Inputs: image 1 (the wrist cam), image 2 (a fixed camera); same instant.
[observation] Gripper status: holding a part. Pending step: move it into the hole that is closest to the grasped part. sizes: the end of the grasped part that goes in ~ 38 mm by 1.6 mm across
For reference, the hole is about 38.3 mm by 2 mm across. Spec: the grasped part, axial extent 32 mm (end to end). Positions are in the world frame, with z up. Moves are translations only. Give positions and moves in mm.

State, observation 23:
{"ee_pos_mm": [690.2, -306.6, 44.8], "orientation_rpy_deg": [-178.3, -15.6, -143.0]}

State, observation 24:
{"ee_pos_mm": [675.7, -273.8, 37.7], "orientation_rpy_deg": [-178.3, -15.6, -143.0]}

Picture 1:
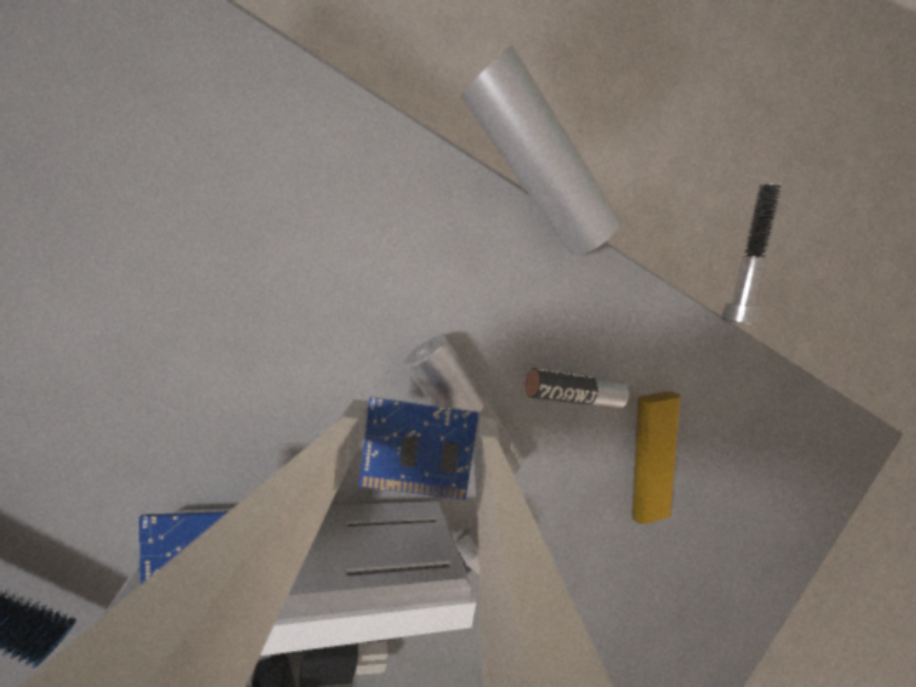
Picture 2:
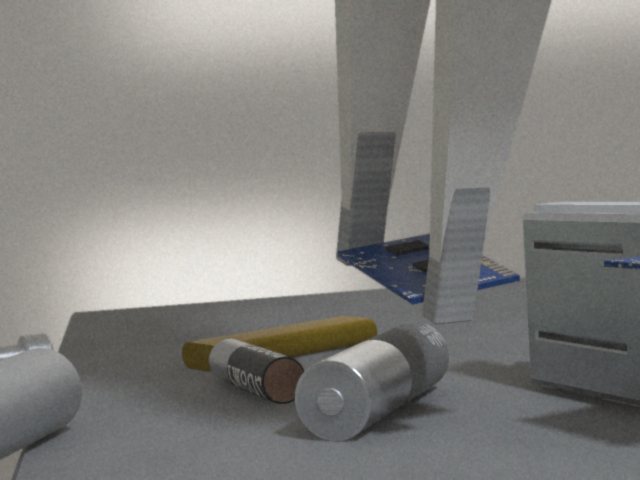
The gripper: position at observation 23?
[690.2, -306.6, 44.8]

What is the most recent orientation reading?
[-178.3, -15.6, -143.0]

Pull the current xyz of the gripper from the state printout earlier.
[675.7, -273.8, 37.7]
